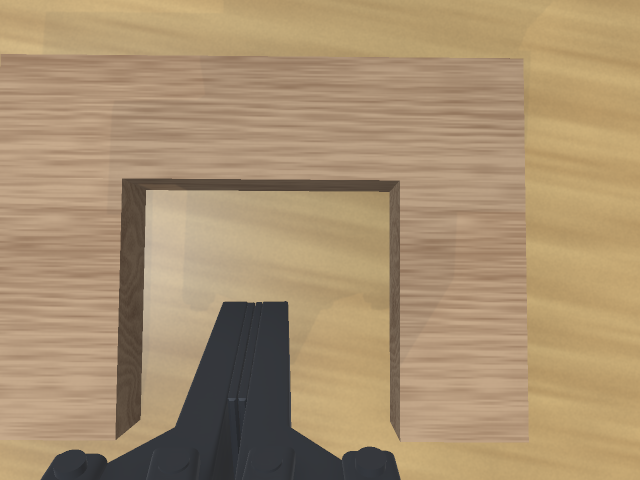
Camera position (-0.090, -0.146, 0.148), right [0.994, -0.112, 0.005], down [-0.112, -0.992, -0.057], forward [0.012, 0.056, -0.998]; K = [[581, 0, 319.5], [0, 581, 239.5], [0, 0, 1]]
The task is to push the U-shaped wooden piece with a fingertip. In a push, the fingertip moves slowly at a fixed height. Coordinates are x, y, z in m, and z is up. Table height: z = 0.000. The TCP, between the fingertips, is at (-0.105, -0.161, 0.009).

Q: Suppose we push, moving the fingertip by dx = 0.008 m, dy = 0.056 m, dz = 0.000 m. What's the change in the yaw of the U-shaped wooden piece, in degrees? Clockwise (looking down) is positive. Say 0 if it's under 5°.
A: 0

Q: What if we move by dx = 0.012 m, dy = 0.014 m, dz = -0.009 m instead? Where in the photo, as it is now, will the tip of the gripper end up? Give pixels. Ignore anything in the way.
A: (301, 279)

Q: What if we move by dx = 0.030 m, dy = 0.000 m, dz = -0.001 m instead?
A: (381, 329)

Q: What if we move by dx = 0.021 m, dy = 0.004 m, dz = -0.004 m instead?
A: (342, 316)
